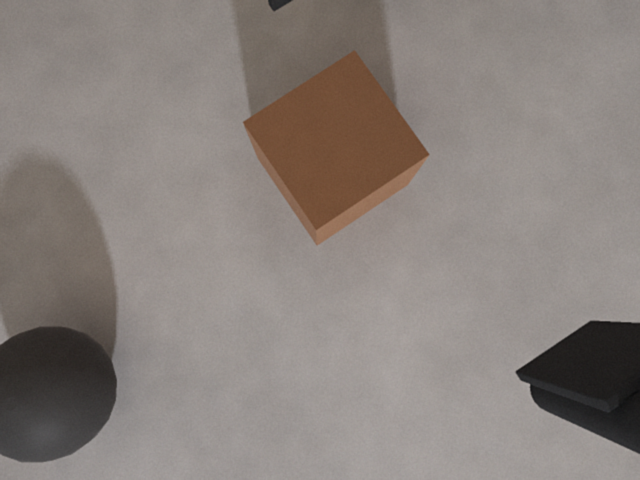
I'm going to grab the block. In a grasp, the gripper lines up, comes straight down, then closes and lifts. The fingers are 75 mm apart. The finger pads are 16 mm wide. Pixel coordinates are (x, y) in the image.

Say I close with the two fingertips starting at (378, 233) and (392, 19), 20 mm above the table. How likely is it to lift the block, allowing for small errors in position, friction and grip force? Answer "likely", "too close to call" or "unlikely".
unlikely
